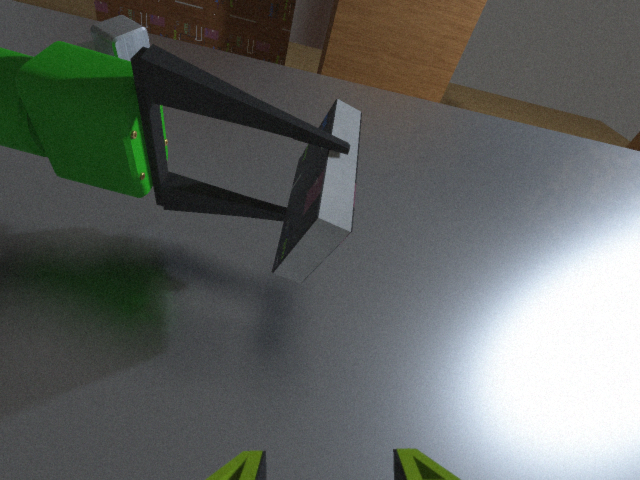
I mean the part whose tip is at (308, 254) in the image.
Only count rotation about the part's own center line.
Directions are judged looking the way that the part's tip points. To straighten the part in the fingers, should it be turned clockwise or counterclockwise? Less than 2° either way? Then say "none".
clockwise
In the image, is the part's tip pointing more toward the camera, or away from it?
toward
